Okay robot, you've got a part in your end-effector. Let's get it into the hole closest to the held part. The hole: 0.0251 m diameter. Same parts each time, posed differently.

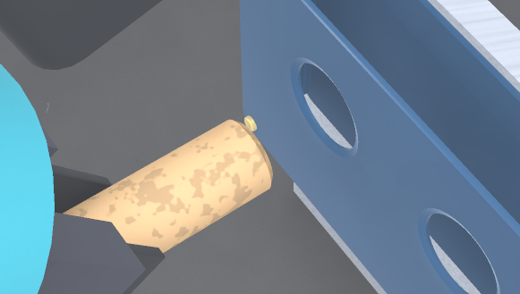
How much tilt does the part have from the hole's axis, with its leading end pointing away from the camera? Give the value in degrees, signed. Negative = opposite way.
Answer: 0.0
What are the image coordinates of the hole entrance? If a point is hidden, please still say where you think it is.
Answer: (323, 108)
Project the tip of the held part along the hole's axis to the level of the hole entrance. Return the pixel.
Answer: (321, 111)

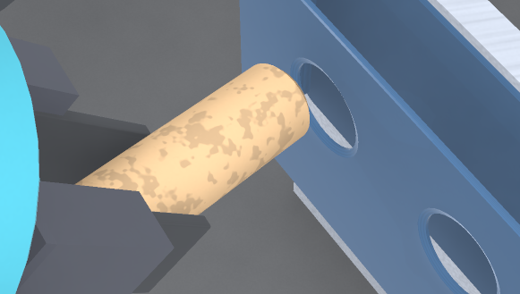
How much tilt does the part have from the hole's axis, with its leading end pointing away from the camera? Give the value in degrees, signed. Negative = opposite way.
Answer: 15.3
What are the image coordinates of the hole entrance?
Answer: (323, 108)
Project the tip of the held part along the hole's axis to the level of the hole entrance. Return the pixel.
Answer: (328, 72)

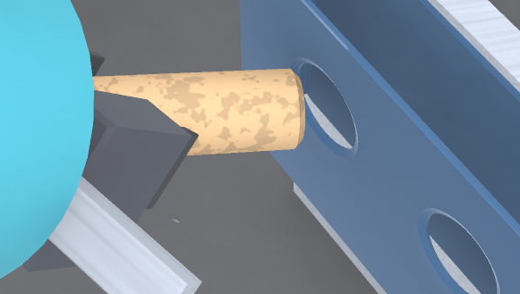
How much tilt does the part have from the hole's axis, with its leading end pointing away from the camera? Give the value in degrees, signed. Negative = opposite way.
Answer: -7.6
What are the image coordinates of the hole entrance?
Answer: (323, 108)
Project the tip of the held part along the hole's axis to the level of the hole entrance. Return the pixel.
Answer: (320, 95)
